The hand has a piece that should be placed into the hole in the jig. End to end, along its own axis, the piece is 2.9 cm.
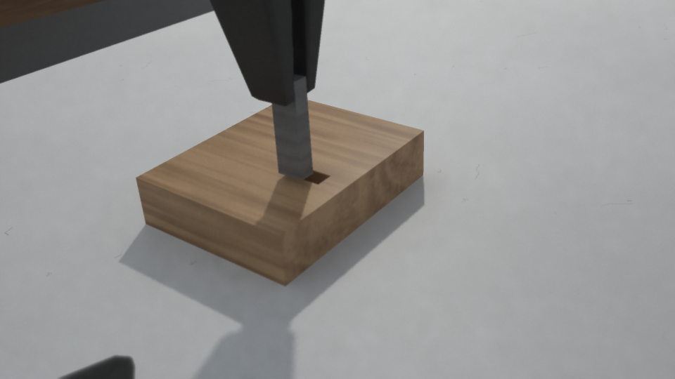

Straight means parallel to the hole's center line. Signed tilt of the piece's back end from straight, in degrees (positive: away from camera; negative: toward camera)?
+3°

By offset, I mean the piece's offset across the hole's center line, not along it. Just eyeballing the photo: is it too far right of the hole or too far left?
It's too far left.

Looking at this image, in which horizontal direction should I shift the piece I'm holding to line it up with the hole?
To the right.

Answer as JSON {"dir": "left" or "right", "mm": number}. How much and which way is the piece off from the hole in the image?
{"dir": "left", "mm": 4.4}
